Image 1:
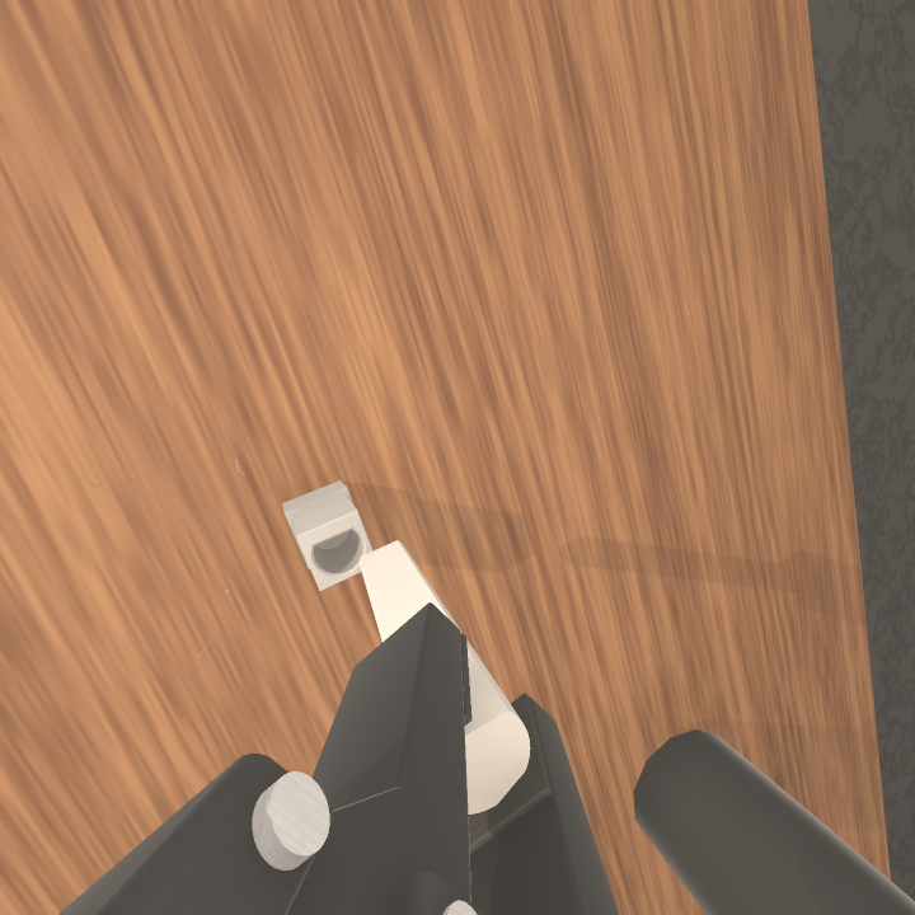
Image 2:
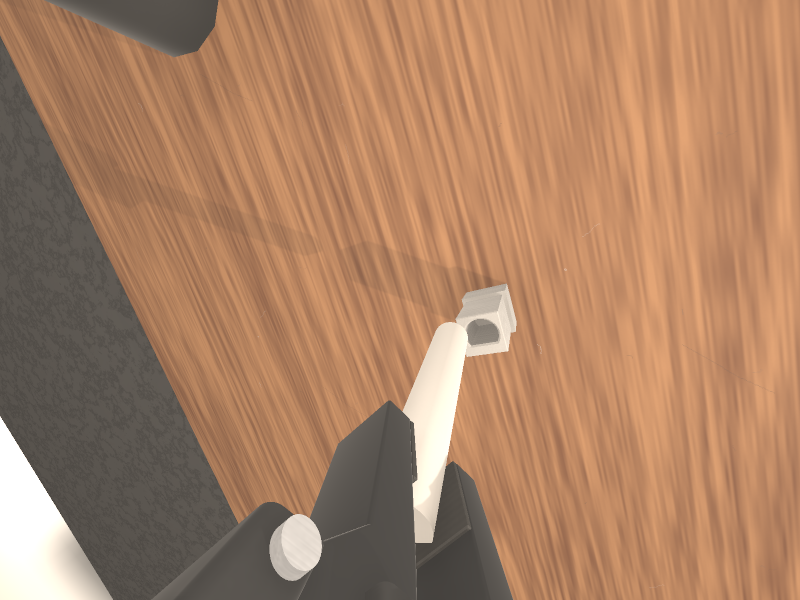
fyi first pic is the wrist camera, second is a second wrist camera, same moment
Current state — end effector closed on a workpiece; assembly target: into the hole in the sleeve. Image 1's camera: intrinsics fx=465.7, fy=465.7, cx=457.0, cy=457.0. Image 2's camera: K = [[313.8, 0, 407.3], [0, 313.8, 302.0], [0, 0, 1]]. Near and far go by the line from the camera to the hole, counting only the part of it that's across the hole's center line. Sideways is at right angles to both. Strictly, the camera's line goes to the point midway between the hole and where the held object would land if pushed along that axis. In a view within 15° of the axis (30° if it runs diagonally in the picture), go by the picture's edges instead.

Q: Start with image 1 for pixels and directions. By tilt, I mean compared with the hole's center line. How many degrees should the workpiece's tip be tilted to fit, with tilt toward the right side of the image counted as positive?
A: -4°
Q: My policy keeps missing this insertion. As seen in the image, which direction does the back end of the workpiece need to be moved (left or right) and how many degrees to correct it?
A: Right, 4 degrees
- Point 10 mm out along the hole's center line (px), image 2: (478, 343)
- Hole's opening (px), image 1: (339, 550)
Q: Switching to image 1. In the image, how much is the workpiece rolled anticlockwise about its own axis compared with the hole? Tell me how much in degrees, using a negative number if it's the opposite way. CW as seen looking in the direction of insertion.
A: 1
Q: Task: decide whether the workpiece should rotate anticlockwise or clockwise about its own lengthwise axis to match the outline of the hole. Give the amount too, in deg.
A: Clockwise, 1°
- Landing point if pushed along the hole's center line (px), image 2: (455, 329)
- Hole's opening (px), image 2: (481, 335)
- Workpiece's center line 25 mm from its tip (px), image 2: (443, 364)
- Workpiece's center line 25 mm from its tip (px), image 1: (397, 588)
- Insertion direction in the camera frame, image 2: [0.34, -0.29, 0.89]
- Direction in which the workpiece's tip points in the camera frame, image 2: [0.25, -0.33, 0.91]
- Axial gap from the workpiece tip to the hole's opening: 10.8 mm
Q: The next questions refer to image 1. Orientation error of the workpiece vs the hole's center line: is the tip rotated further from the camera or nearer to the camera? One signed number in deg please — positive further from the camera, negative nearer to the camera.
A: 4
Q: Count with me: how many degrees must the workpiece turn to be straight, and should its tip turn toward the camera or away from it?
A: 4 degrees, toward the camera.
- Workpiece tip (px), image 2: (451, 337)
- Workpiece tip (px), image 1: (384, 560)
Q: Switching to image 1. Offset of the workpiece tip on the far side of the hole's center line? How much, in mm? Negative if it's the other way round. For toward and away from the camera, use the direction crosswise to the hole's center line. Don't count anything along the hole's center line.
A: 7.1
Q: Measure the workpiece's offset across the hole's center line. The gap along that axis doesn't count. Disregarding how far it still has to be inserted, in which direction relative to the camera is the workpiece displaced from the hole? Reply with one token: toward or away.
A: away
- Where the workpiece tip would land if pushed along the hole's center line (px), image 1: (376, 550)
